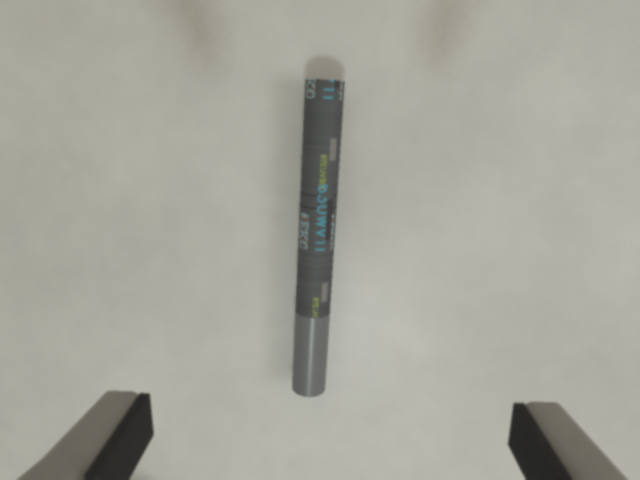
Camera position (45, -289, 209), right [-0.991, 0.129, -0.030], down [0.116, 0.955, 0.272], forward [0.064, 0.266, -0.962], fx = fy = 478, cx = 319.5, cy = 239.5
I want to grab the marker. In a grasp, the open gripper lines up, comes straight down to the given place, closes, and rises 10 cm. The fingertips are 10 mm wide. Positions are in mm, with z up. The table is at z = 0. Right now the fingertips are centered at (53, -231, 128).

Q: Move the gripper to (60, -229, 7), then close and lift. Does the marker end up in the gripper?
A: Yes.

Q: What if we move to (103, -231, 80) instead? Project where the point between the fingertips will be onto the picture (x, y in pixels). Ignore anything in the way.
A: (167, 331)
